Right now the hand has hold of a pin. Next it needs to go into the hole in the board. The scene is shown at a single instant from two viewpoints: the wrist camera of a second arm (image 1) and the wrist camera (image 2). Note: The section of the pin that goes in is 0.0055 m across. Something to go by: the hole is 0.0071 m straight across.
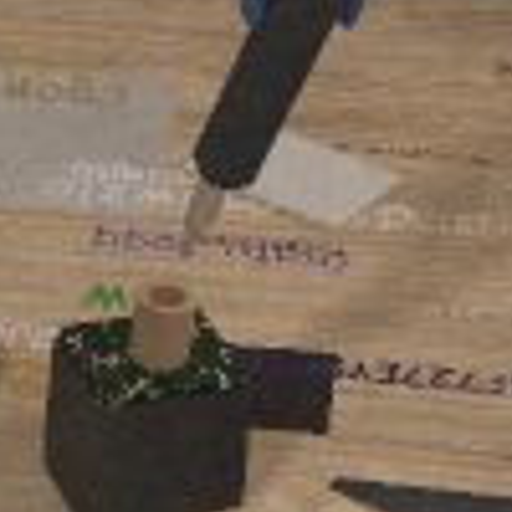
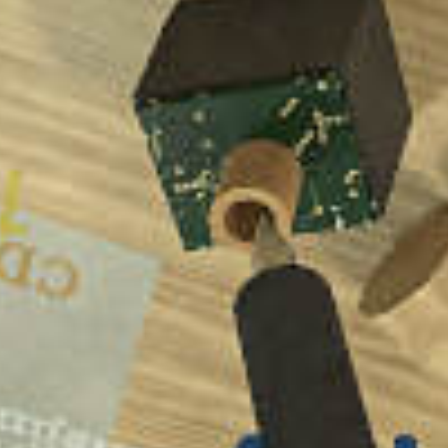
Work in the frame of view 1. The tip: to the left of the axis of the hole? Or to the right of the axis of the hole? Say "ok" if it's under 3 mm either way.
ok

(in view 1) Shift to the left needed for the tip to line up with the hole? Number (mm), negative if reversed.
1.4

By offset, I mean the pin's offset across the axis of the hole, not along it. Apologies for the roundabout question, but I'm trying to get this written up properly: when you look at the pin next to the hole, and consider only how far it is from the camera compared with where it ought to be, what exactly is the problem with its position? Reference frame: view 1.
It's too far from the camera

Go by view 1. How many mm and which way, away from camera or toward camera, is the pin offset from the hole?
5.1 mm away from the camera.

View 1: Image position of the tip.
(181, 253)

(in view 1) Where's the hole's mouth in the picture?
(167, 295)

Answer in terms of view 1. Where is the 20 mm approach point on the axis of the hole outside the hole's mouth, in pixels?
(182, 192)

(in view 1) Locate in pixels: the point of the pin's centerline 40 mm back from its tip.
(282, 46)

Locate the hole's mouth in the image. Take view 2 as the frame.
(250, 221)

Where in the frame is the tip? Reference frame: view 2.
(262, 218)

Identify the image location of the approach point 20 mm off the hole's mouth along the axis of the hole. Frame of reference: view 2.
(224, 314)

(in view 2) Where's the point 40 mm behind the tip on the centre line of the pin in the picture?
(315, 433)

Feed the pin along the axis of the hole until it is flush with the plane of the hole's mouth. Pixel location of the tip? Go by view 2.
(269, 193)

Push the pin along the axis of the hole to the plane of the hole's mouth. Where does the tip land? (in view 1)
(177, 281)
